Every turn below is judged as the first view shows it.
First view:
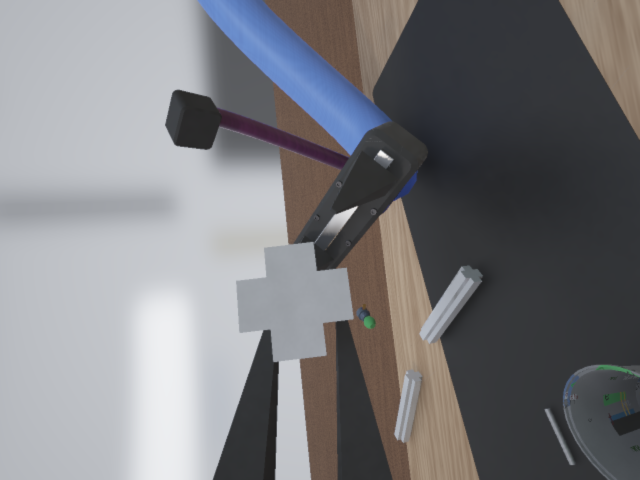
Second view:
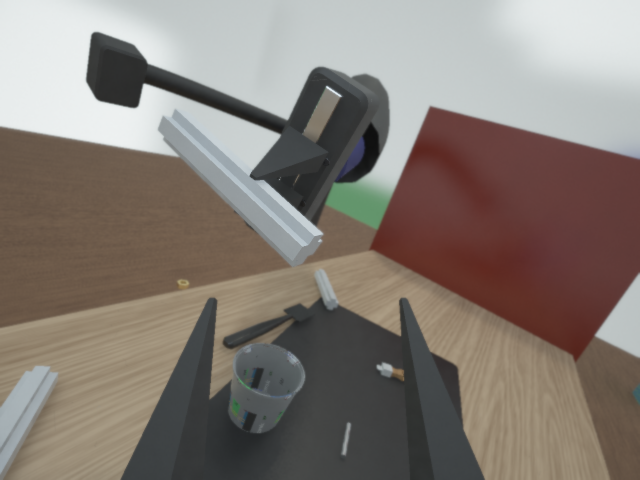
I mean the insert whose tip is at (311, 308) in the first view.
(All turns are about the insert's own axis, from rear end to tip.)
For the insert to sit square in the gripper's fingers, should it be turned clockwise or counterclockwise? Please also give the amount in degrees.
Clockwise, 7°
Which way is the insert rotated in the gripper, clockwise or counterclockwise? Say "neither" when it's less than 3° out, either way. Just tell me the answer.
Counterclockwise
